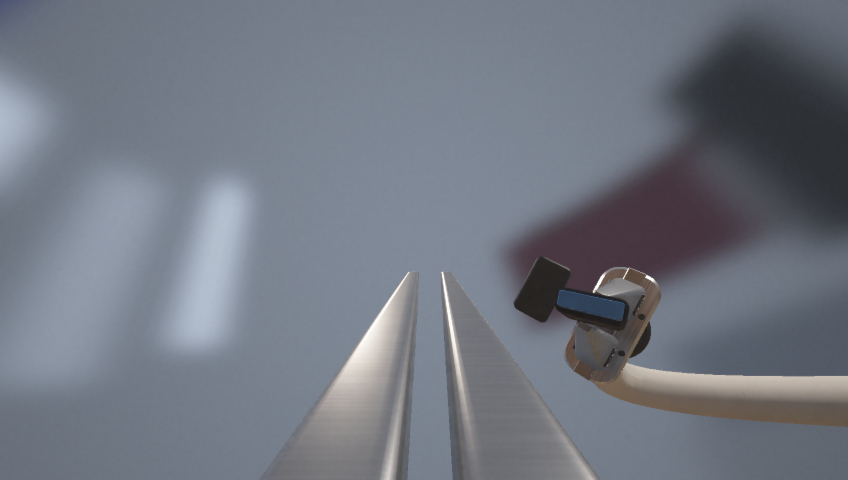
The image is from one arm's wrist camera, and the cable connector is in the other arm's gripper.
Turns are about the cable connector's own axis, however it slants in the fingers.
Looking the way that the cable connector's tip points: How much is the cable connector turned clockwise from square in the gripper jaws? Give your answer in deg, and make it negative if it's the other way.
16
